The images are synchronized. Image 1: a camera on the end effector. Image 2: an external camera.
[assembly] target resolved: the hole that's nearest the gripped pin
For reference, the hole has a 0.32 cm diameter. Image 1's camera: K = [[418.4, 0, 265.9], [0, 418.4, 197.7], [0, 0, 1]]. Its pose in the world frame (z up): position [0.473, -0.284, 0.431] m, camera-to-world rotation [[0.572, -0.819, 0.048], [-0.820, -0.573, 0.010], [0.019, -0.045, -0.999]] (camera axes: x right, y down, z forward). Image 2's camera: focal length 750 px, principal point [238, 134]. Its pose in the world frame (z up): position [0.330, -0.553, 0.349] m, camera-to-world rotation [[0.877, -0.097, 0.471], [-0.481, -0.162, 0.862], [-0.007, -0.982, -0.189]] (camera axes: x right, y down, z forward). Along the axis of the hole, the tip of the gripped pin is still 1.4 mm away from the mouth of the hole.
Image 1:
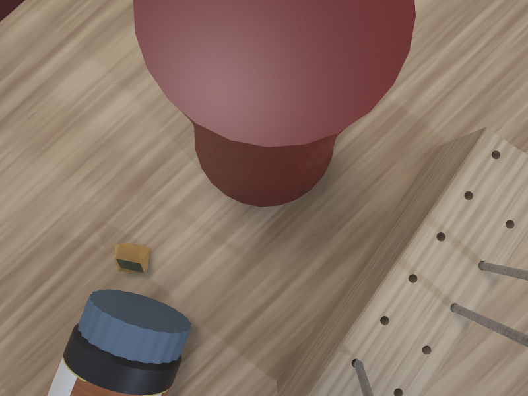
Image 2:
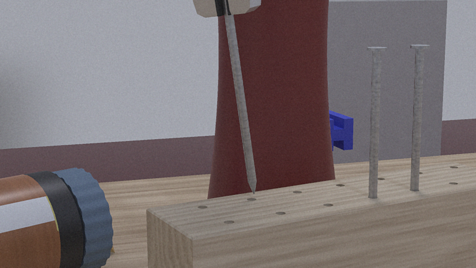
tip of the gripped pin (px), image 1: [356, 359]
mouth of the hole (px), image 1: [356, 363]
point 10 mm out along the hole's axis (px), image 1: [363, 373]
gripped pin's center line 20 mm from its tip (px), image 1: [365, 386]
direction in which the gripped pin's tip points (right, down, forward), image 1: [0.08, -0.04, 1.00]
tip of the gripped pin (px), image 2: [254, 193]
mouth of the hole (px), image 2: [251, 199]
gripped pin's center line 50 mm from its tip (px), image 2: [233, 46]
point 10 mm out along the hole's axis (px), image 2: [251, 170]
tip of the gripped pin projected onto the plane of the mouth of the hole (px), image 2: [254, 197]
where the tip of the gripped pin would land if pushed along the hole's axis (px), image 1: [356, 357]
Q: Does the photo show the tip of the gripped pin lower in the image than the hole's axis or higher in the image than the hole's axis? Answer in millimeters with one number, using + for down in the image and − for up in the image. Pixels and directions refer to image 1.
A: -2
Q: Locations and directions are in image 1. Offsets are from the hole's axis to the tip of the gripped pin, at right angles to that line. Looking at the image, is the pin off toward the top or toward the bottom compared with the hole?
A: It's off toward the top of the image.
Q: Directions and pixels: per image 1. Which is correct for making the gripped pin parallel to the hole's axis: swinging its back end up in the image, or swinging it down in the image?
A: up
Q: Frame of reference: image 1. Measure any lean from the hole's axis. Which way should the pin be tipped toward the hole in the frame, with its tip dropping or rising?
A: dropping
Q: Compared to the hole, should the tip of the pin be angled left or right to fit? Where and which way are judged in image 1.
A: Left.
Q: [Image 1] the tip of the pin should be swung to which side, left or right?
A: left
